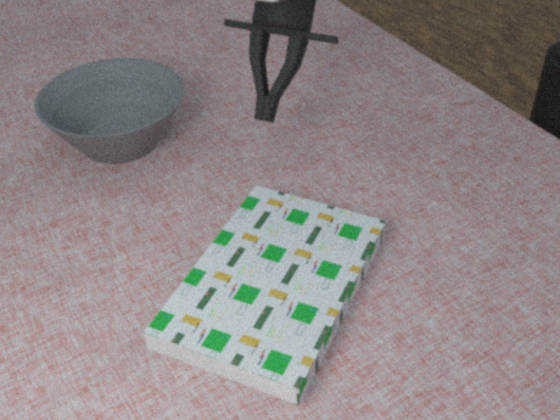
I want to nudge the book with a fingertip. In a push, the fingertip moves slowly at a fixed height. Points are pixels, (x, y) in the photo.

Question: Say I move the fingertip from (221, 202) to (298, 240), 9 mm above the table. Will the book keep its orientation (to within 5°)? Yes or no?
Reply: No
